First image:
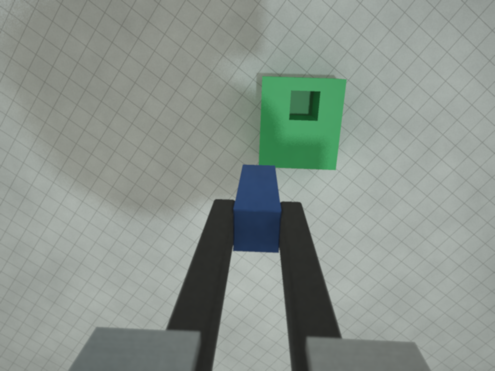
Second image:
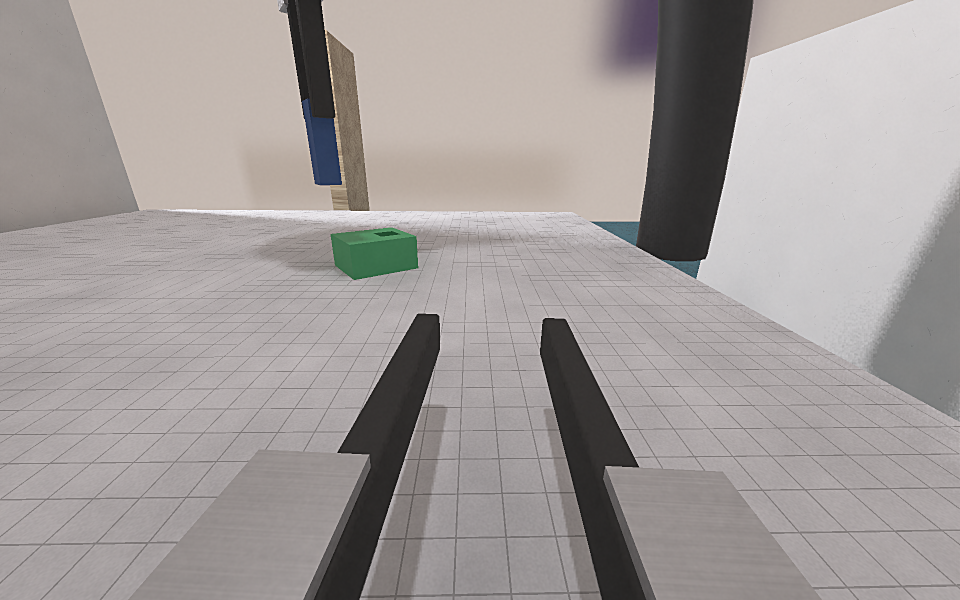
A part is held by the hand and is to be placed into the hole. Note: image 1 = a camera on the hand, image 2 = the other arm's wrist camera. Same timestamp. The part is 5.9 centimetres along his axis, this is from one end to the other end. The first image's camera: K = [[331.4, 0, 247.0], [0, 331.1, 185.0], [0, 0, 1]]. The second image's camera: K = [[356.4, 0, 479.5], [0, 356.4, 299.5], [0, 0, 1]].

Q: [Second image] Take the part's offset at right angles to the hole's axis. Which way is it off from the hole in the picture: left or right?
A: Left
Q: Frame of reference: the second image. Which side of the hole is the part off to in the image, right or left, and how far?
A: Left, 41 mm
